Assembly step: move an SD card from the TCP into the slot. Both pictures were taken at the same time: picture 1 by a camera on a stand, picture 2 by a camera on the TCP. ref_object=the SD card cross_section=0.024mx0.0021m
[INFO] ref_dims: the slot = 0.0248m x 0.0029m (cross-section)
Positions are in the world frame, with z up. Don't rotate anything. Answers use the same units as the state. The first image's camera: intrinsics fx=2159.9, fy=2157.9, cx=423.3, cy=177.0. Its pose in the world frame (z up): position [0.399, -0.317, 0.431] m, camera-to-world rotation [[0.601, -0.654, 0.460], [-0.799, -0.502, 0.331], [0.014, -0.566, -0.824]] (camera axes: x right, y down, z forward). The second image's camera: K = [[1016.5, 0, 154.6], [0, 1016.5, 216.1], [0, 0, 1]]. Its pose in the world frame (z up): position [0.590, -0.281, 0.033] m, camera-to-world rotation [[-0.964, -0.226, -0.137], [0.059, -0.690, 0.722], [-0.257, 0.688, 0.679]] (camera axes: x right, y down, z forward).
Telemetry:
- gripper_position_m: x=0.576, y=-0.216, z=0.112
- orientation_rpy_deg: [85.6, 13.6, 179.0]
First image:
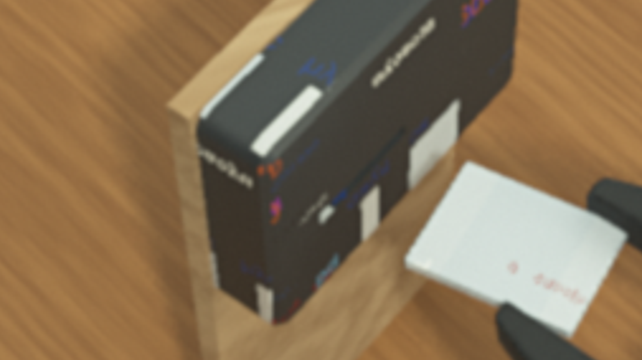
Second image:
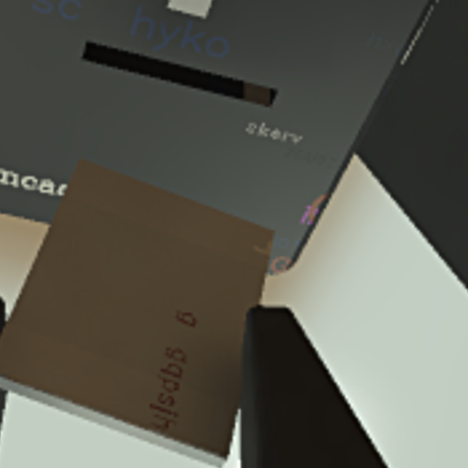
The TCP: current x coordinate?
0.576
